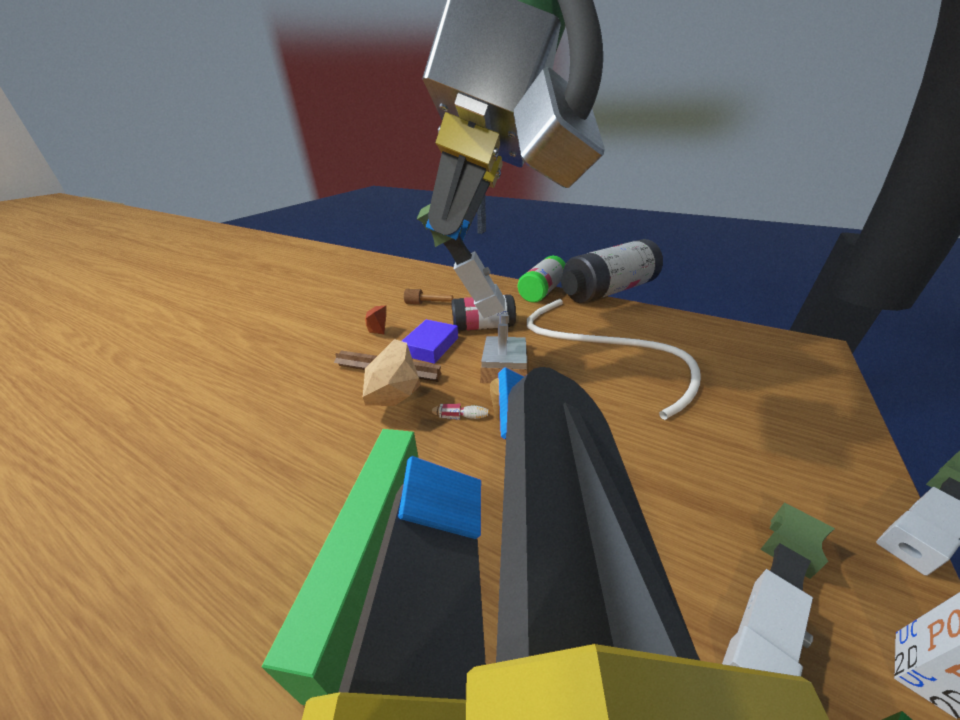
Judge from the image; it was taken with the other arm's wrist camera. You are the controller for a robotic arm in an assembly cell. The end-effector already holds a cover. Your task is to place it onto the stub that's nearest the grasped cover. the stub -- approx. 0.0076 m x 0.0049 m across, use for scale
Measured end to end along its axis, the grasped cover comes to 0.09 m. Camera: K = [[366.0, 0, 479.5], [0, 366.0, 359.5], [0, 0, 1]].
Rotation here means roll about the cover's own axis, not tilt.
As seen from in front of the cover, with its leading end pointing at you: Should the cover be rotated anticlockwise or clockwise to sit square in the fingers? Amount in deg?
14° clockwise
